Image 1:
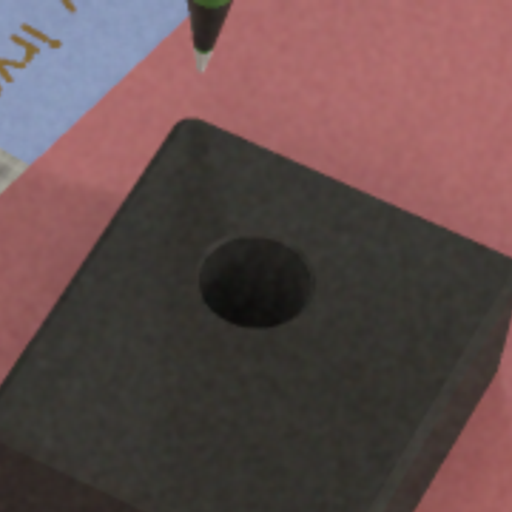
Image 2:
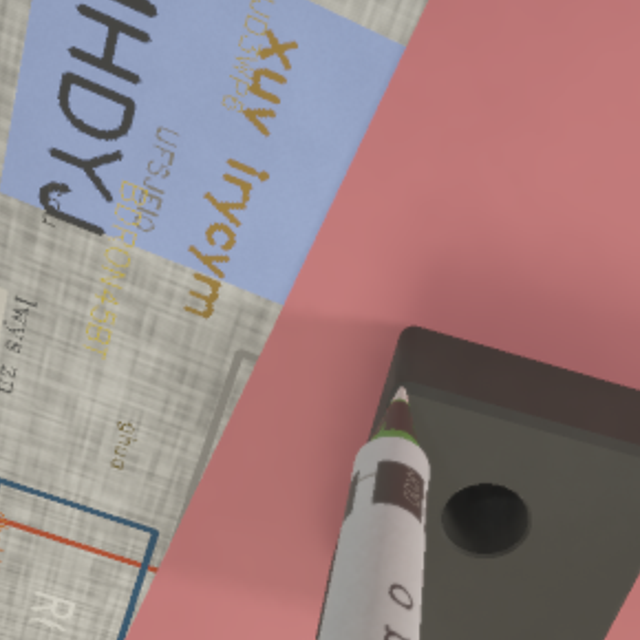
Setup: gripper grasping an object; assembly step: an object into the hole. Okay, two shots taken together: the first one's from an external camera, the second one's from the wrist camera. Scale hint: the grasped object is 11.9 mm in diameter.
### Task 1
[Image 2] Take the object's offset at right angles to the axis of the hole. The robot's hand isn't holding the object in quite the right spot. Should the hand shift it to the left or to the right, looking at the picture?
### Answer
It should shift it to the right.

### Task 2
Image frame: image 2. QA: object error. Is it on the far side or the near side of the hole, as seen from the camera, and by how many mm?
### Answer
Near side, 34.7 mm
